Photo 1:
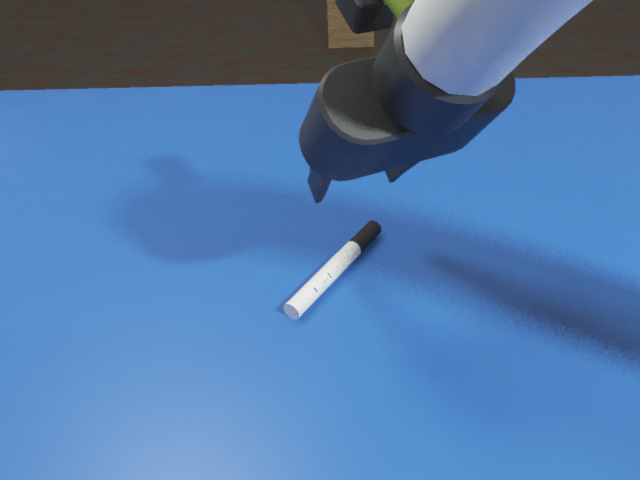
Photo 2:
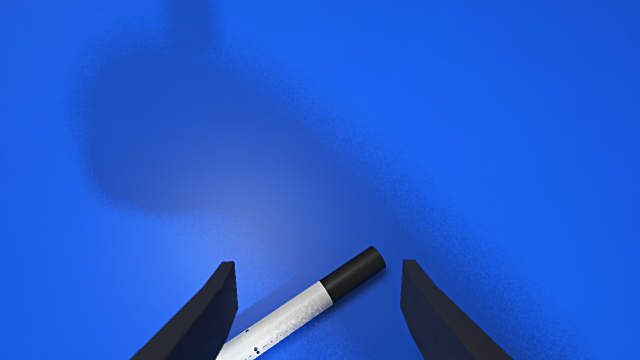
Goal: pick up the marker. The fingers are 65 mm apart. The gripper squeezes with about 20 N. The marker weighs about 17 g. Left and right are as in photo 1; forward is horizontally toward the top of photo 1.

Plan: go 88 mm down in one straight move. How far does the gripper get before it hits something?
About 70 mm
